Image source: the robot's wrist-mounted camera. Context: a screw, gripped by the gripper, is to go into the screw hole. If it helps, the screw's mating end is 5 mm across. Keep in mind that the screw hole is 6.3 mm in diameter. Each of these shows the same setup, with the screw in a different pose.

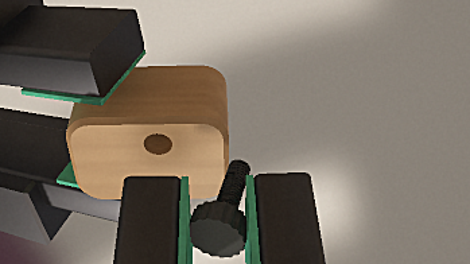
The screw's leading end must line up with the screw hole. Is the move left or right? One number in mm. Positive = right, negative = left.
-18.0
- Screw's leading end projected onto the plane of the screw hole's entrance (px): (239, 159)
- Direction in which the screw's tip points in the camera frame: [0.26, -0.57, 0.78]
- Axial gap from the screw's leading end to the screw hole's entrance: 2.3 mm

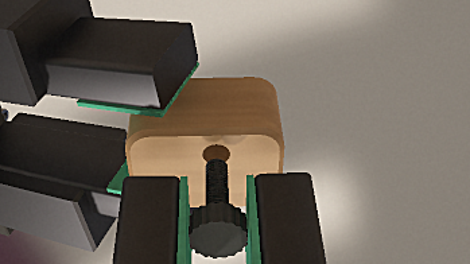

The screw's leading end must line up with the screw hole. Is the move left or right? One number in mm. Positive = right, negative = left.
0.0
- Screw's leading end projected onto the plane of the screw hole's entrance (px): (216, 154)
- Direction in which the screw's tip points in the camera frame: [-0.01, -0.59, 0.81]
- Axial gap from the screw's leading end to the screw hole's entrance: 3.6 mm
